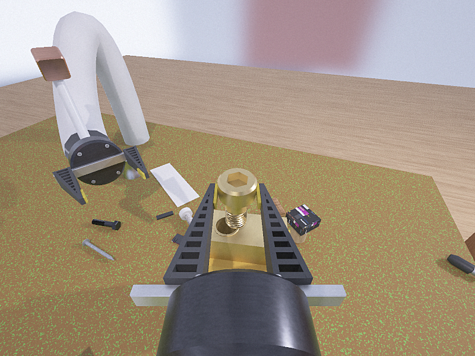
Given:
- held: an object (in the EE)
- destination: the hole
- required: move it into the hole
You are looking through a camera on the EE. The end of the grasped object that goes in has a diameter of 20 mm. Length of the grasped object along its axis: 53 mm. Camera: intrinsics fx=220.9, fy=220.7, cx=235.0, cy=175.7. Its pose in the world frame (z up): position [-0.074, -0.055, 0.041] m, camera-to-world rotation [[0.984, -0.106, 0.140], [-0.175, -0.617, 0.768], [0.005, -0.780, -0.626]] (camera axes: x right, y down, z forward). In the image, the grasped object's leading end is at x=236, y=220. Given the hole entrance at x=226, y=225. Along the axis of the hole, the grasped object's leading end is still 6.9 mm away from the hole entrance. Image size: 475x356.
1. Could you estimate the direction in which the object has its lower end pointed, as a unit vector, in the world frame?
[0.00, 0.07, -1.00]
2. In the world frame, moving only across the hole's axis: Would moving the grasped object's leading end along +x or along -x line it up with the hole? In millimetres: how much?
-x, 8.7 mm
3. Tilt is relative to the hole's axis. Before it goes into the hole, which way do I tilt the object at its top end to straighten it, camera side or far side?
Far side
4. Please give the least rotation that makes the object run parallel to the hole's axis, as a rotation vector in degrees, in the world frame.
[-4, 0, 0]
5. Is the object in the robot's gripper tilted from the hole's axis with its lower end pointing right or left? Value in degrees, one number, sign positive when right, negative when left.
-1
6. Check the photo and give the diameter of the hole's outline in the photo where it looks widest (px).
21 px
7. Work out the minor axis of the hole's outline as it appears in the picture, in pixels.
17 px
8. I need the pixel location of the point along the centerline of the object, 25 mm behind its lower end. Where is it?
x=236, y=203
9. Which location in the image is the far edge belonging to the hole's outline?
x=226, y=217
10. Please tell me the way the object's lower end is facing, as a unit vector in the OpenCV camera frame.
[-0.02, 0.73, 0.68]
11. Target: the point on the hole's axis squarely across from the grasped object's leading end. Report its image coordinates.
x=226, y=220
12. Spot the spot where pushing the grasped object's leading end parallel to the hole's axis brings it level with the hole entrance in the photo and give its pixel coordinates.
x=235, y=225
